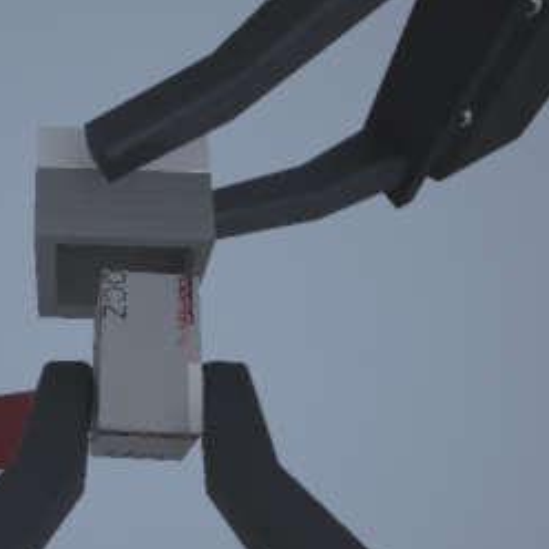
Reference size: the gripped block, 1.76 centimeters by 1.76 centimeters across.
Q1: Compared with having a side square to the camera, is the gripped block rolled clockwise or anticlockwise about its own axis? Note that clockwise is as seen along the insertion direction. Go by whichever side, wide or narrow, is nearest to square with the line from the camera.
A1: clockwise
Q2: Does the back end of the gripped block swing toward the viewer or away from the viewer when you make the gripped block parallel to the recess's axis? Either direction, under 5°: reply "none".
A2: none
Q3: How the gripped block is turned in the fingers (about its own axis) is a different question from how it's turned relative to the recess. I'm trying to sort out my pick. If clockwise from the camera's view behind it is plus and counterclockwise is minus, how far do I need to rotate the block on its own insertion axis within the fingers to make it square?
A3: -9°
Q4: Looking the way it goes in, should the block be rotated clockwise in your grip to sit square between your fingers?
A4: No
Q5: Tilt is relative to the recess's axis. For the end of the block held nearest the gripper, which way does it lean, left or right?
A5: left
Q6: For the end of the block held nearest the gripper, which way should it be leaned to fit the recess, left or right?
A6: right
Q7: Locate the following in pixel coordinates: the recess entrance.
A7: [119, 282]
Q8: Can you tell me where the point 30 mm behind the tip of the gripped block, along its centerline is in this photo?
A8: [143, 444]
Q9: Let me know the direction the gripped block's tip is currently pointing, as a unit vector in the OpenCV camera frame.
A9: [0.01, -0.91, 0.41]
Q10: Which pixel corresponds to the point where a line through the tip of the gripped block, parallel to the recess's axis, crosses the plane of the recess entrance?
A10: [143, 283]
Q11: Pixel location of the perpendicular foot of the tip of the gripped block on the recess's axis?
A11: [119, 293]
